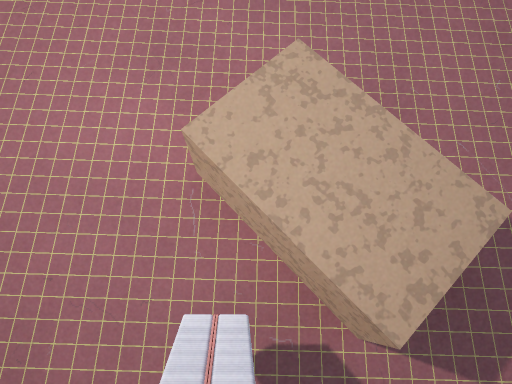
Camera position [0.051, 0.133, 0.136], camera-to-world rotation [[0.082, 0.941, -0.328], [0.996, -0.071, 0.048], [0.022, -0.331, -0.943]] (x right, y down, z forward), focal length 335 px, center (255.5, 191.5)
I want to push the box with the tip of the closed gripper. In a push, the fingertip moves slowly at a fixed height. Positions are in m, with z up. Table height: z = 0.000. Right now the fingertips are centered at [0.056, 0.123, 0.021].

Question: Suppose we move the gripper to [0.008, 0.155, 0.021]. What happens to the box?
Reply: It slides, and turns clockwise by about 10° (seen from above).

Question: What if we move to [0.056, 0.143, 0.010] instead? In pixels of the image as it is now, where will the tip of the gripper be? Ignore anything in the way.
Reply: [276, 321]

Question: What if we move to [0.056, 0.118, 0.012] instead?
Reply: [205, 329]

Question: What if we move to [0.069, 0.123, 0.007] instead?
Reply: [221, 366]
